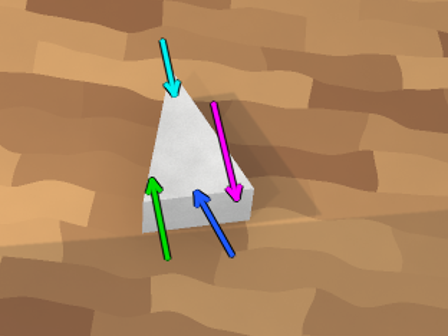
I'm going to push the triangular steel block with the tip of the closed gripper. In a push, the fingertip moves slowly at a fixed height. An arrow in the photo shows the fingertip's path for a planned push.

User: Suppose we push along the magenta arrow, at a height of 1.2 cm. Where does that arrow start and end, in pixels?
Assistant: From [213, 103] to [236, 198]

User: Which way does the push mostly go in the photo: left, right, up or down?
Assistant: down

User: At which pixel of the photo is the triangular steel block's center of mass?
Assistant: [187, 167]

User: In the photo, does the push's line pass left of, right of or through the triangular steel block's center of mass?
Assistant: Right of it

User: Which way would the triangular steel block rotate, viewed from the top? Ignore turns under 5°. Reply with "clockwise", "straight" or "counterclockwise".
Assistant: clockwise
